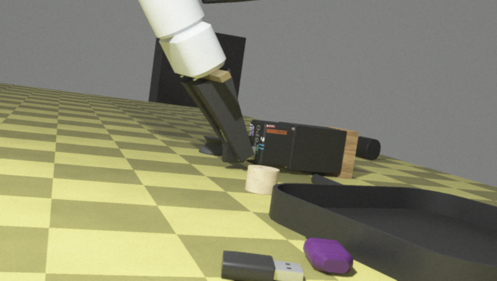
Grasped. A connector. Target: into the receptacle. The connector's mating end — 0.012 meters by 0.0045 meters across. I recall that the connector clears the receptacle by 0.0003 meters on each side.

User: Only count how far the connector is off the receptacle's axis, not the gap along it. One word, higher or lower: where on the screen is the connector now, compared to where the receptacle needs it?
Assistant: lower
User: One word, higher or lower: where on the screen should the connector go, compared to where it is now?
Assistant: higher
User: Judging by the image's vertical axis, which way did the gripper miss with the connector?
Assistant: Down
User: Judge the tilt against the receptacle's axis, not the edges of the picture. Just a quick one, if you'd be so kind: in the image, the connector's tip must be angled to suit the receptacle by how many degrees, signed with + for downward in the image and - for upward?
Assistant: +5°
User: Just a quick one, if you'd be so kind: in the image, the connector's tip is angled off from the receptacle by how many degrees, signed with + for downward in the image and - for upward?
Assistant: -5°
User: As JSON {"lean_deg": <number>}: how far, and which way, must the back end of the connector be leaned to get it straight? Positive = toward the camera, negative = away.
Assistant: {"lean_deg": -7}
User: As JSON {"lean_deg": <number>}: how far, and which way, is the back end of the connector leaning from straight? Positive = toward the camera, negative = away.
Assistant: {"lean_deg": 7}
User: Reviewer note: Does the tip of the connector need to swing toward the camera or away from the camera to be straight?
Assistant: The tip needs to swing 7° toward the camera.
